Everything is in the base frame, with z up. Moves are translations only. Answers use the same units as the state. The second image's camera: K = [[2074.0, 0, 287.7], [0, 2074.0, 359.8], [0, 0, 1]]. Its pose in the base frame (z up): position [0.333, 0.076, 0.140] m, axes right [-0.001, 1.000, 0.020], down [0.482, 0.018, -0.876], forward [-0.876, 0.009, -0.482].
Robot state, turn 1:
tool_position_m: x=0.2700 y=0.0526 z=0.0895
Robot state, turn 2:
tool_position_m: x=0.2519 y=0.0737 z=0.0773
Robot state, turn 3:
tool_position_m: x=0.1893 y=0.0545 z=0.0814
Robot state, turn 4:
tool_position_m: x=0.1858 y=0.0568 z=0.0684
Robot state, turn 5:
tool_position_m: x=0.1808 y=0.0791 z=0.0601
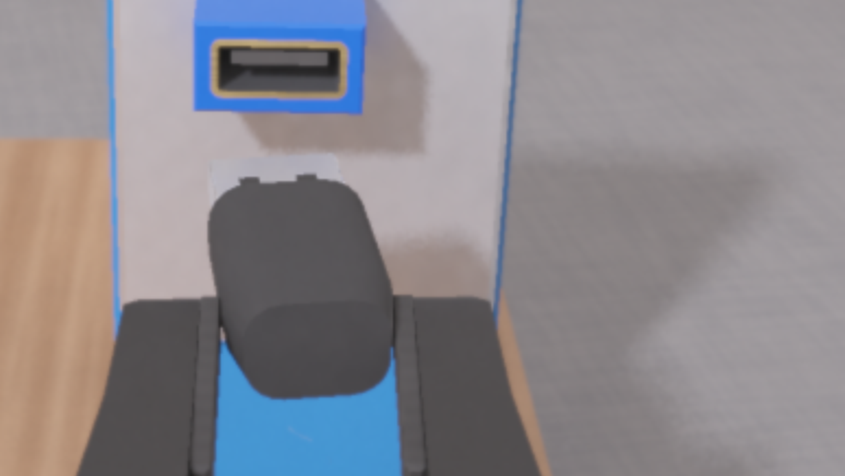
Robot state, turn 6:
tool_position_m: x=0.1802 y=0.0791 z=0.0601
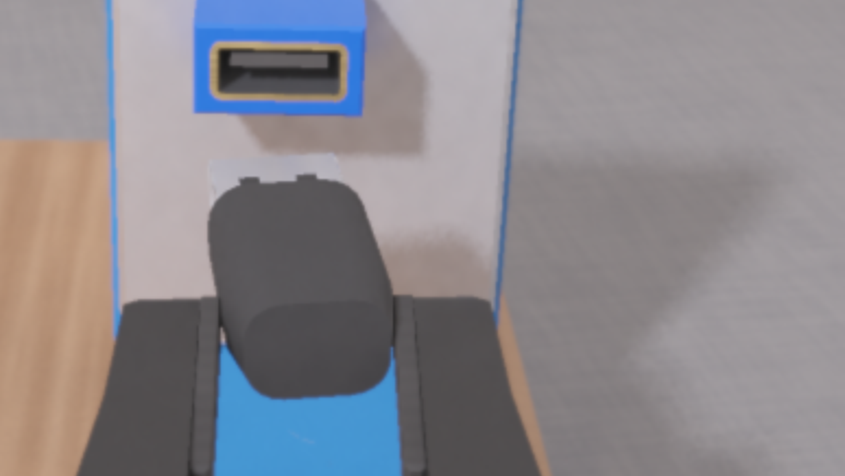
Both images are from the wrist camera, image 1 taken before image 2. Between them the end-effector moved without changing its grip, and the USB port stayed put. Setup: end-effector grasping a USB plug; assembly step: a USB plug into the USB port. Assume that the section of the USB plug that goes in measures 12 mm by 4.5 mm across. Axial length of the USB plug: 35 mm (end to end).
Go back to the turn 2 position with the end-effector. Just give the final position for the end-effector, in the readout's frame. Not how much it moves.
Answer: x=0.2519 y=0.0737 z=0.0773
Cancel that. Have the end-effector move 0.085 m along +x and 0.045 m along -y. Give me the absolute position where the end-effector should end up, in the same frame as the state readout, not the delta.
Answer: x=0.2652 y=0.0341 z=0.0601
